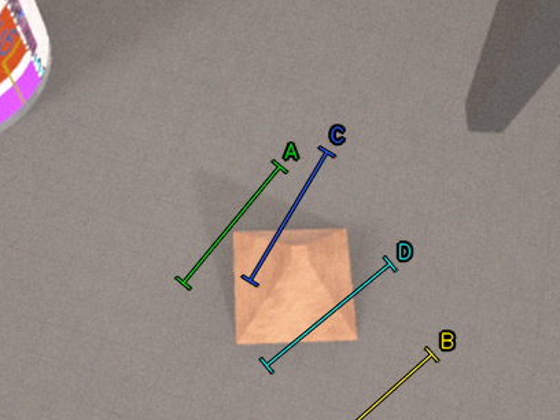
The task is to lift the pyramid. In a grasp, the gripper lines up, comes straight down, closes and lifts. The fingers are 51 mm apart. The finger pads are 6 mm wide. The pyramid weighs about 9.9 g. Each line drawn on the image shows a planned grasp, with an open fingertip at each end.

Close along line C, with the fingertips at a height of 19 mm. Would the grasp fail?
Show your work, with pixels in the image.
Open fingertips: [249, 280] and [326, 151]
Way in: clear.
The fingers overlap it by 5 mm from their tips.
They only catch its edge, so the first finger pushes it aside.
Answer: Yes.
